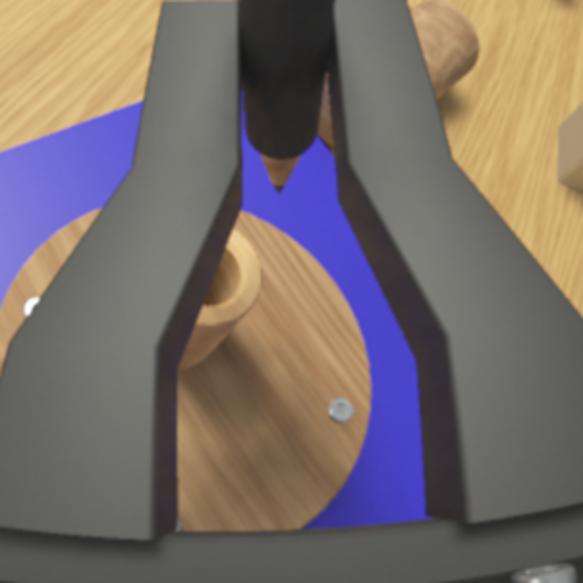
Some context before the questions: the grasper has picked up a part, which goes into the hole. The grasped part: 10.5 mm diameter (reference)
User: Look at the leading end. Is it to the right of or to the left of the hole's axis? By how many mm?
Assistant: Right, 8.9 mm
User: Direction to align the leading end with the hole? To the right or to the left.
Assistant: Left
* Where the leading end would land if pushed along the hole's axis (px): [255, 224]
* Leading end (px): [278, 190]
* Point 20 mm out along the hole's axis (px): [237, 221]
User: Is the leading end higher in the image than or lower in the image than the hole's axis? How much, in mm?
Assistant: Higher, 10.4 mm
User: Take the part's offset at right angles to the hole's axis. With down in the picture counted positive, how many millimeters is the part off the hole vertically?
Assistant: -10.4 mm
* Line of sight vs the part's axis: 24 degrees
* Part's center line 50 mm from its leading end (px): [286, 8]
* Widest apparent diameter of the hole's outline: 74 px
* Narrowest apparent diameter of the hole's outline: 66 px
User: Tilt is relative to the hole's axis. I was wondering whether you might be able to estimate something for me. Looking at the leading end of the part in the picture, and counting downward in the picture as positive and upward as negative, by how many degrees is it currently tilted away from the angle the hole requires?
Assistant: -6°
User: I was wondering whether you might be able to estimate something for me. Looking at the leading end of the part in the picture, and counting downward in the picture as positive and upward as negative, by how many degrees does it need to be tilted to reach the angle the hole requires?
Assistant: +6°
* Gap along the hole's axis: 13.6 mm
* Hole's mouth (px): [206, 269]
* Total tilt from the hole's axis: 19 degrees
